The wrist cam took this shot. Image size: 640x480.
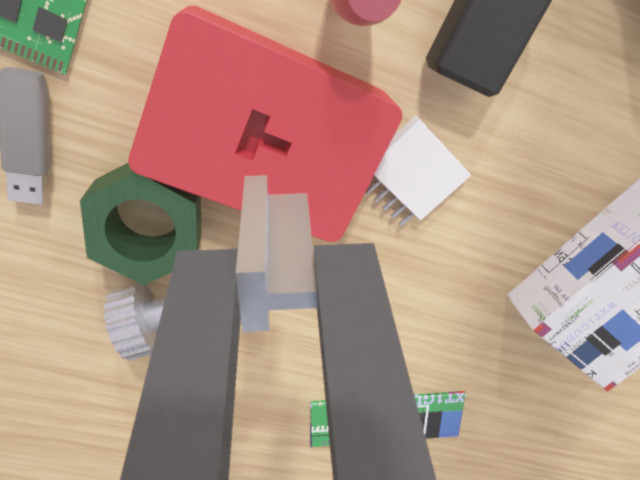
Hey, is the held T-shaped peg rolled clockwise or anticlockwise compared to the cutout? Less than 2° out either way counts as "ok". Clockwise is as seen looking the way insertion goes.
Anticlockwise

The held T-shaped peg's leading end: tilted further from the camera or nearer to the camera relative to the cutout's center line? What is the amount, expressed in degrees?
Nearer, 7°

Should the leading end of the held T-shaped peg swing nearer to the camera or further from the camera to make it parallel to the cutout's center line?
Further

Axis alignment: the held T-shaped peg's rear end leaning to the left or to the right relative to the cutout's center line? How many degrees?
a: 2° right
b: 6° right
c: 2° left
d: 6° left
c

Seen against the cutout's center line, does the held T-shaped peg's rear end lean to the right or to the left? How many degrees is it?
Left, 2°

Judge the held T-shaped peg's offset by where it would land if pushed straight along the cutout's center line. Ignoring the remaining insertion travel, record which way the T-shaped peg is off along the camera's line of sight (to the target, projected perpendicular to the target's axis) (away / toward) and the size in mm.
Away, 2.5 mm

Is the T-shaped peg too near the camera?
No

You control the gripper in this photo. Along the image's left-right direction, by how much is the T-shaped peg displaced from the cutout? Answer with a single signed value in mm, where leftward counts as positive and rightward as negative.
-1.8 mm

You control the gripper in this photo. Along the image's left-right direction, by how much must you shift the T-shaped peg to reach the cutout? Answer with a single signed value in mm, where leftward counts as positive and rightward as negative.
+1.8 mm
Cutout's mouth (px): (266, 140)
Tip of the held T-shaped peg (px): (277, 201)
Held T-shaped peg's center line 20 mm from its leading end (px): (277, 246)
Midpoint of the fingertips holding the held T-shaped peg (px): (277, 265)
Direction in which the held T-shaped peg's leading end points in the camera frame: [-0.07, -0.56, 0.83]
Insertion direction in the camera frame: [-0.10, -0.45, 0.89]
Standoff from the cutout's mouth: 45.3 mm
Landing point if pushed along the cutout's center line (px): (272, 148)
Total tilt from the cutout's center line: 7°
